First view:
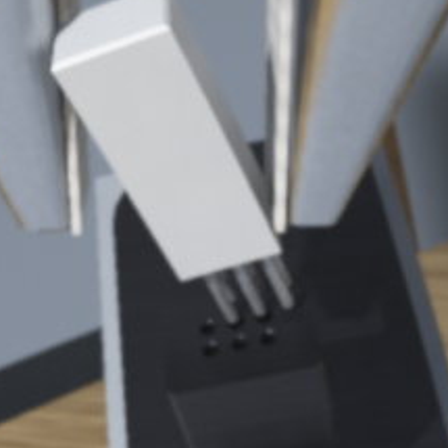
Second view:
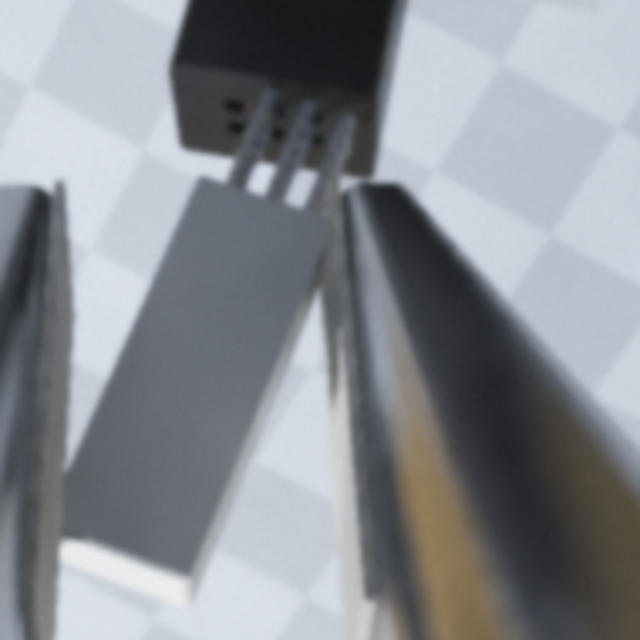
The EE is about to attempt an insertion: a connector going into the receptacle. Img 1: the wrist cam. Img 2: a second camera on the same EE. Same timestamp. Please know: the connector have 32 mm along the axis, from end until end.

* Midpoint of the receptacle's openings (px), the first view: (237, 332)
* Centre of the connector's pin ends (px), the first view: (259, 300)
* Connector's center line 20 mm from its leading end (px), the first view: (173, 138)
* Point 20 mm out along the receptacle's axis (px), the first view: (186, 162)
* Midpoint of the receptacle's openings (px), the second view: (274, 123)
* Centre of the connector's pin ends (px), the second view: (308, 115)
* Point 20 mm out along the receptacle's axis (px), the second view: (208, 405)
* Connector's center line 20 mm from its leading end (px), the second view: (193, 391)
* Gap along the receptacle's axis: 1 mm
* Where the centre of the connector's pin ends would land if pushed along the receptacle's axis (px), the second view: (310, 107)
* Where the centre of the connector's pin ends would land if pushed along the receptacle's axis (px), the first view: (261, 304)
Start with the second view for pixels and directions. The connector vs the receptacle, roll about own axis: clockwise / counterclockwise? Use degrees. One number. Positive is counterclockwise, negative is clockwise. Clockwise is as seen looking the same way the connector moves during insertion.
-3
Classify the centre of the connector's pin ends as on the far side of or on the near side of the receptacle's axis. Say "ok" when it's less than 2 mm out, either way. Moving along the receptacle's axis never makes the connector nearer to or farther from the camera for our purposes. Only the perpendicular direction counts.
Near side
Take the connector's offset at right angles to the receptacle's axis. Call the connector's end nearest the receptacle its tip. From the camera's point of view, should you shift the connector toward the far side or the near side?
The far side
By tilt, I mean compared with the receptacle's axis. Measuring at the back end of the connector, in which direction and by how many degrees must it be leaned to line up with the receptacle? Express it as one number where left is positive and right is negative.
-9°
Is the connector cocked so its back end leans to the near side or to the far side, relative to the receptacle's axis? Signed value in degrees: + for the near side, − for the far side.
-1
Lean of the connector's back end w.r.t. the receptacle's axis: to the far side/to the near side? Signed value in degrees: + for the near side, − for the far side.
-1
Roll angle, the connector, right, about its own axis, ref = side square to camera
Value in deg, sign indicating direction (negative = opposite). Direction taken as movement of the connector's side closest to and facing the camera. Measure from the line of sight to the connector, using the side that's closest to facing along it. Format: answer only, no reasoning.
-9
